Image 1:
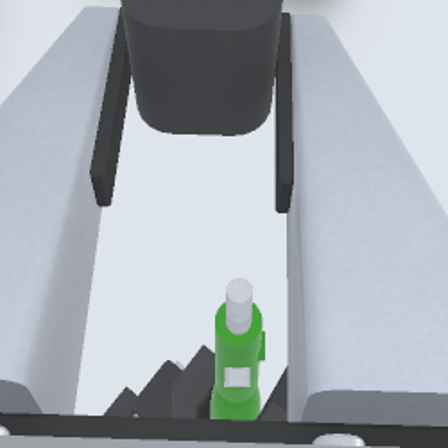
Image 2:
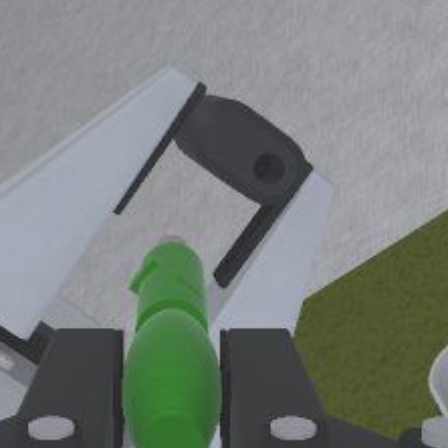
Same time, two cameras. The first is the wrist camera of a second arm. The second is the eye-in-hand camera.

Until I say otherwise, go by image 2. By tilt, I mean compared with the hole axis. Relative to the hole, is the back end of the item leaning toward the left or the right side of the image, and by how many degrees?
Toward the left side, 6 degrees
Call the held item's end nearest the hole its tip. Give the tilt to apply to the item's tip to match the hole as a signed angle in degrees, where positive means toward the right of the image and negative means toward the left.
-6°
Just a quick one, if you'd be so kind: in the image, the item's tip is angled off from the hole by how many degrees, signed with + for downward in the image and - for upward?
-8°
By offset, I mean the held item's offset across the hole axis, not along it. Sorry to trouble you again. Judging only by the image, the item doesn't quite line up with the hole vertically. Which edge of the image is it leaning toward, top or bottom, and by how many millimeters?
Bottom, 10.2 mm
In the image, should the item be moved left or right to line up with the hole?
Right
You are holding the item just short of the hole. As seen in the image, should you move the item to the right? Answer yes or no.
Yes
